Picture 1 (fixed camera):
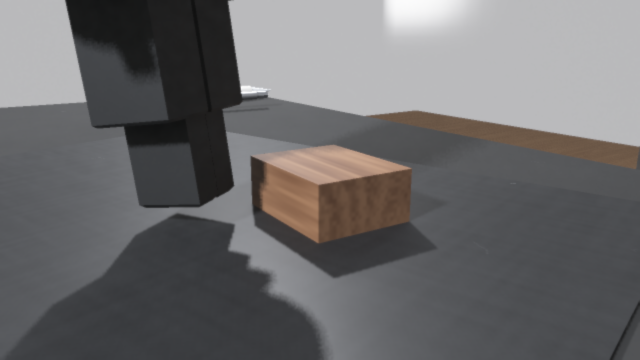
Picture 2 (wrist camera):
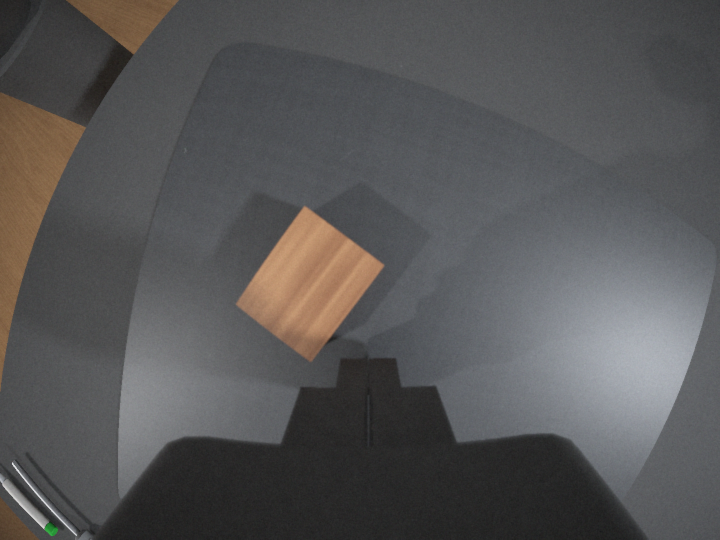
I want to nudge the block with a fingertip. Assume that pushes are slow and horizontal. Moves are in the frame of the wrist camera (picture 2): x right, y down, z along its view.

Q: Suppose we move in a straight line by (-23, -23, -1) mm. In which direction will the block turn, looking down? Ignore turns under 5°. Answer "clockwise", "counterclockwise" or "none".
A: clockwise

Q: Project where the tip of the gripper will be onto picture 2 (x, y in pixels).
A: (310, 327)

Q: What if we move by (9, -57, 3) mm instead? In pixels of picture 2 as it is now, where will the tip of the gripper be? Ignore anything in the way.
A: (389, 244)

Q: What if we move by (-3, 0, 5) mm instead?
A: (360, 378)

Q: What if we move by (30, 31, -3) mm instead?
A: (438, 448)

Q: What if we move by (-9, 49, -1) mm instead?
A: (348, 480)
